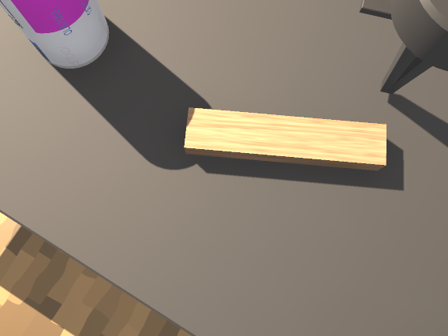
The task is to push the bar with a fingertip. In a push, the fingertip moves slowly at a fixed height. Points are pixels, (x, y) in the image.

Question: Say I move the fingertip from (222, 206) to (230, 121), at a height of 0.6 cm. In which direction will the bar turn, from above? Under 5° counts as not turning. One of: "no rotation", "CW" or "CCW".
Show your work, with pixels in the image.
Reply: In the image, it goes mostly up.
The center of mass is at (284, 139).
The push's line passes left of the center of mass.
Pushing up, left of the center of mass, turns it clockwise.
Answer: CW
